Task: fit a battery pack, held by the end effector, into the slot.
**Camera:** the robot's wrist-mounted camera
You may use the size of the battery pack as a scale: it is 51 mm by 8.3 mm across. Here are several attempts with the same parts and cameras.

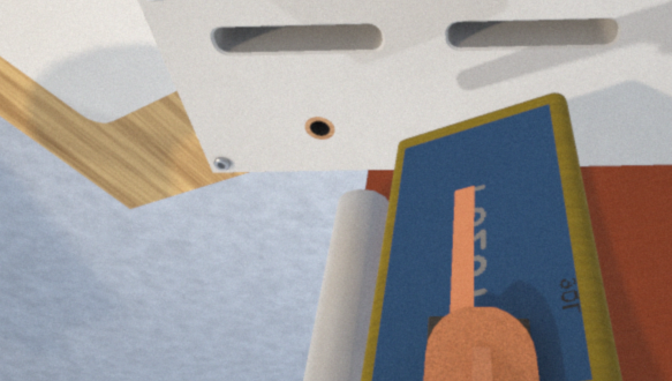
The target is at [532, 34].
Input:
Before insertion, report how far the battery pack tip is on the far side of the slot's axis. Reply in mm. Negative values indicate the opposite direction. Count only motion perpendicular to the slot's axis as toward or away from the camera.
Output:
+12.3
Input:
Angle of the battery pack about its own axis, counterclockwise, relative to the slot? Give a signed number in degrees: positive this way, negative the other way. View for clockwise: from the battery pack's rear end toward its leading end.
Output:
+21
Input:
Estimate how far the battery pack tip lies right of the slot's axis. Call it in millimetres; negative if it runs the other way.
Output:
-18.0
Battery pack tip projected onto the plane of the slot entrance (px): [478, 73]
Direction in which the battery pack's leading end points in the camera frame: [0.02, -0.64, 0.76]

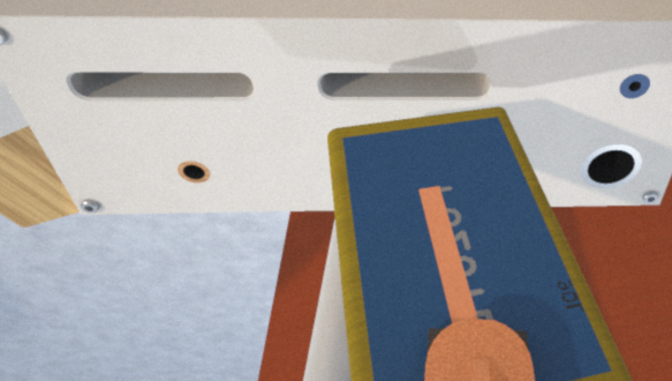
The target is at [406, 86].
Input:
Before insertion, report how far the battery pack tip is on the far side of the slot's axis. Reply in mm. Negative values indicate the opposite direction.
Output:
0.0
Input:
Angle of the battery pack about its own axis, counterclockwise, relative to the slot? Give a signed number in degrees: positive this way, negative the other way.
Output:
+1
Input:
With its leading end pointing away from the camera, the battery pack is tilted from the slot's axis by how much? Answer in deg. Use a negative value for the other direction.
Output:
0
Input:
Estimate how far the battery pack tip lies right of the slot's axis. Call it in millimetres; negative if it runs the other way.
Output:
+4.0
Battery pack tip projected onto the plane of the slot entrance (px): [419, 86]
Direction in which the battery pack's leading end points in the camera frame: [-0.24, -0.64, 0.73]

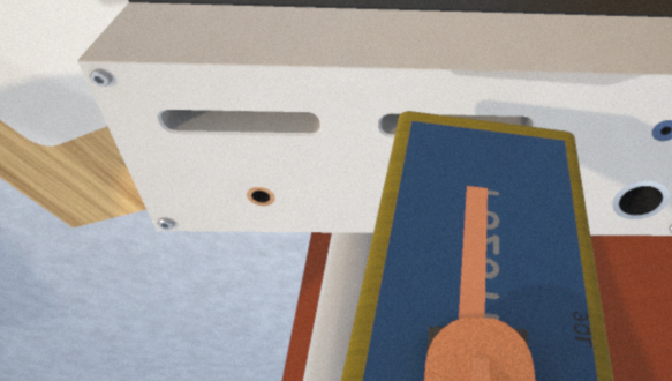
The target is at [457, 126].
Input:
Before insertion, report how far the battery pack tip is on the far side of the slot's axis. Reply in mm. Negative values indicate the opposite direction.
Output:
-17.7
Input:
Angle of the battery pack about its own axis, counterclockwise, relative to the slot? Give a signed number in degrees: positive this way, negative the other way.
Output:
-5
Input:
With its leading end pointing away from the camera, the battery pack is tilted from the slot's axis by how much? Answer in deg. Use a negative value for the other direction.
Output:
+1
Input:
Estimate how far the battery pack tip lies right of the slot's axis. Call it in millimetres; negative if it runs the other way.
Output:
+9.1
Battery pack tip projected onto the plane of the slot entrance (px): [482, 83]
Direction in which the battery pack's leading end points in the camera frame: [0.05, -0.63, 0.77]

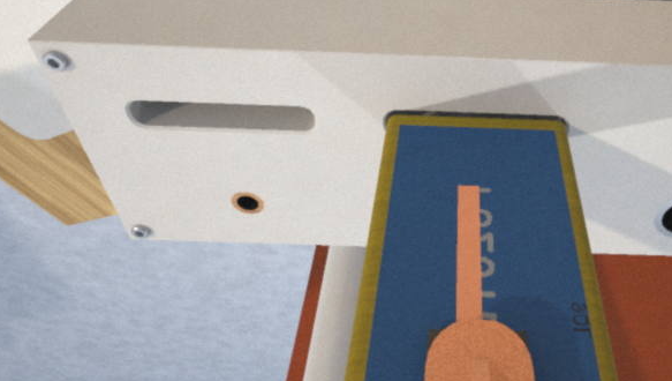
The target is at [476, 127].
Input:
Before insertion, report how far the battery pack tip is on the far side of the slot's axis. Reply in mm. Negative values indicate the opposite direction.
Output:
0.0
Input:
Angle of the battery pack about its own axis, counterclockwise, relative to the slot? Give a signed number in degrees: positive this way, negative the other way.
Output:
0
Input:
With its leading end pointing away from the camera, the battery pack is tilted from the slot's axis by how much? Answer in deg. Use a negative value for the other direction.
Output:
0
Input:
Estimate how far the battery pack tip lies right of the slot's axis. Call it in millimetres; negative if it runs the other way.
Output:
0.0
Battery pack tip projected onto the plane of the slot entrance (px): [476, 127]
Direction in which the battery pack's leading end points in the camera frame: [0.00, -0.64, 0.77]
